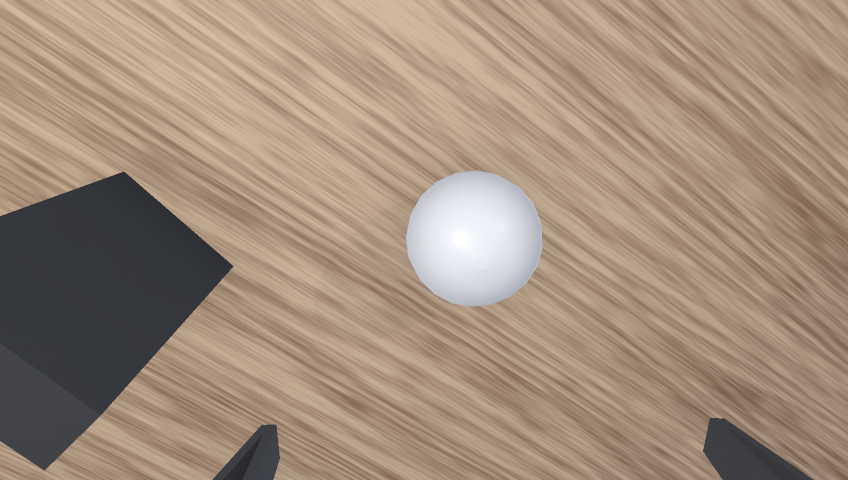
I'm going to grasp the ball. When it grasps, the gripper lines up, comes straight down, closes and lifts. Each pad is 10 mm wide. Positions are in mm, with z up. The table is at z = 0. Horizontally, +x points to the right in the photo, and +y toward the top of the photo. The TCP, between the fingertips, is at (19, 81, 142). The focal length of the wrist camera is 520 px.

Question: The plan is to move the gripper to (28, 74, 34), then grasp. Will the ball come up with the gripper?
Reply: No.

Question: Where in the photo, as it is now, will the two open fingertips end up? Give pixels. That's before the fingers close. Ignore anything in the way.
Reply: (359, 288) and (594, 286)

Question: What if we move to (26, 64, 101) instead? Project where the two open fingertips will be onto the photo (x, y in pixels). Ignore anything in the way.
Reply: (335, 397) and (652, 393)

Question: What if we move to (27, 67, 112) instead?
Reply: (333, 411) and (672, 407)

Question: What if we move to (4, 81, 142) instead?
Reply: (217, 442) and (647, 436)

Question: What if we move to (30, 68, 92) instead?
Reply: (350, 370) and (654, 366)

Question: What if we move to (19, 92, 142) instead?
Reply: (273, 401) and (714, 395)

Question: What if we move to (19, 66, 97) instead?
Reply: (314, 385) and (627, 381)
